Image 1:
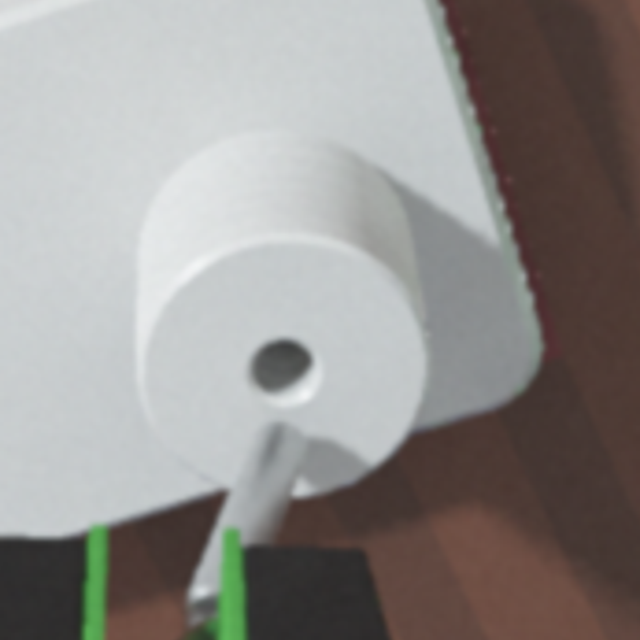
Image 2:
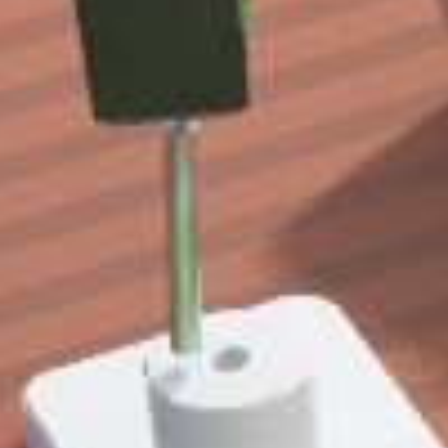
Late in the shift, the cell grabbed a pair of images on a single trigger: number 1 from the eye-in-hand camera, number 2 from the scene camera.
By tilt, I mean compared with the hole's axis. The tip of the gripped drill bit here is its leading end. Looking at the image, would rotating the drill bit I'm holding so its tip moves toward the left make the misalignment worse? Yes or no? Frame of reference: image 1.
No
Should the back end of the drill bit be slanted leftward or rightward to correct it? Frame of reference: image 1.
It should be slanted rightward.
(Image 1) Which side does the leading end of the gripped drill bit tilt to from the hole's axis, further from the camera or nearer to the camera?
Further
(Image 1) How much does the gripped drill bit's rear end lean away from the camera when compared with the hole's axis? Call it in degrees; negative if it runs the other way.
-5.7
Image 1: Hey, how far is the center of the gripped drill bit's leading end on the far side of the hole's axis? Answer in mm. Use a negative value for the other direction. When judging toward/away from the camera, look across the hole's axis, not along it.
4
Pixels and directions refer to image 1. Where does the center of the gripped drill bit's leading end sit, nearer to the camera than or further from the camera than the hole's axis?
Further
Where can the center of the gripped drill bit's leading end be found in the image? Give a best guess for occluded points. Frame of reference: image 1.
[280, 445]
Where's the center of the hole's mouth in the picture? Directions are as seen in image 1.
[284, 371]
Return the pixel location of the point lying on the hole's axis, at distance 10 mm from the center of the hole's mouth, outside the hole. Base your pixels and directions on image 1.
[289, 447]
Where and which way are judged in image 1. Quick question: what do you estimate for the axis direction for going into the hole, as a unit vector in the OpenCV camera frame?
[0.04, -0.51, 0.86]
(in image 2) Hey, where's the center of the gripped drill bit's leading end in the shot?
[186, 351]
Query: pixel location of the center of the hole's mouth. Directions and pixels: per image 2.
[229, 358]
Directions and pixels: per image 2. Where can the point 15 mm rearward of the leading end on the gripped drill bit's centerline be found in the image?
[182, 214]
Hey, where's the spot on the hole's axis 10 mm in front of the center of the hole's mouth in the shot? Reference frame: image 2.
[219, 277]
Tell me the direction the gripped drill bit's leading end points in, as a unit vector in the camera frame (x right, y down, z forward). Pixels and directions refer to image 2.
[0.04, 0.85, 0.53]
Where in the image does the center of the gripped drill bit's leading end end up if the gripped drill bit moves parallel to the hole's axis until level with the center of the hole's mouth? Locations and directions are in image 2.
[187, 361]
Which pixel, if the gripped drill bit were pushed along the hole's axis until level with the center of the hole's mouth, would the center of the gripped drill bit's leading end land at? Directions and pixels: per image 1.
[279, 435]
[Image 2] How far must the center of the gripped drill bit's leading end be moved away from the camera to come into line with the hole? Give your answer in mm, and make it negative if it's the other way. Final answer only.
0
